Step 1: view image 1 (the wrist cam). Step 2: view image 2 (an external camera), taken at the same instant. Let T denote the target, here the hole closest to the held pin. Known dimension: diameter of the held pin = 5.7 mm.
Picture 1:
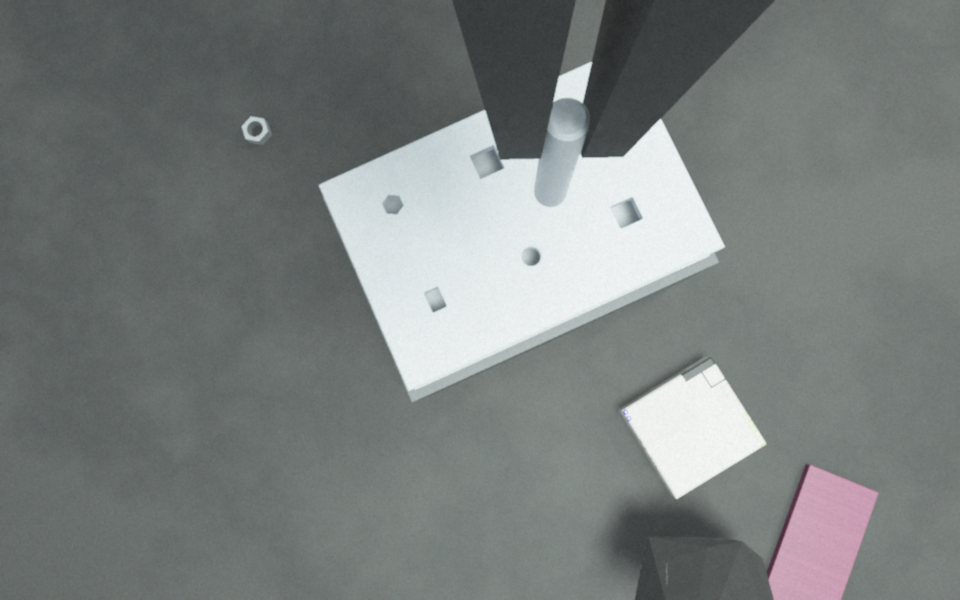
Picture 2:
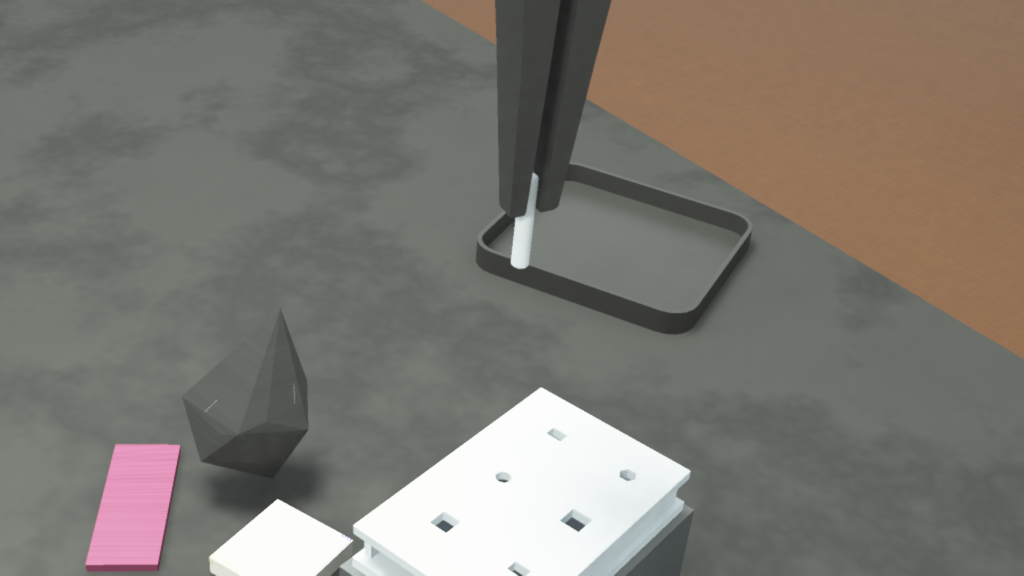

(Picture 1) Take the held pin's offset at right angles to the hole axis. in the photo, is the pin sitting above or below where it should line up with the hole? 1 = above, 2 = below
2
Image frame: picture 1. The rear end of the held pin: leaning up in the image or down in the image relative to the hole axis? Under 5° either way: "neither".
neither
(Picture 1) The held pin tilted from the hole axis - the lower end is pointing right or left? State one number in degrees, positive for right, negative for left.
0
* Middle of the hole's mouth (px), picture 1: [531, 256]
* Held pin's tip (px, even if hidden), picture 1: [550, 192]
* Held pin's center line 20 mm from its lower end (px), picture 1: [559, 152]
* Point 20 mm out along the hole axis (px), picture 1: [533, 243]
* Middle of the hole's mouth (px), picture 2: [503, 476]
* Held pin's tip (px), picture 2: [519, 264]
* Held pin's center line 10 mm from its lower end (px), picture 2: [522, 238]
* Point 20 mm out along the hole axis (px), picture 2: [508, 432]
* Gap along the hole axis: 86.7 mm
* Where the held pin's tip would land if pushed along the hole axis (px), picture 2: [498, 469]
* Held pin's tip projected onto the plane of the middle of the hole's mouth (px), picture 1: [531, 268]
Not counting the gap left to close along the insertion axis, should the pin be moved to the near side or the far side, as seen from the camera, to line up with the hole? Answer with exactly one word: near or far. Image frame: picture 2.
near
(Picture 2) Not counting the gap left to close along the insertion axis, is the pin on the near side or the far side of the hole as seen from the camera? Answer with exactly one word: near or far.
far
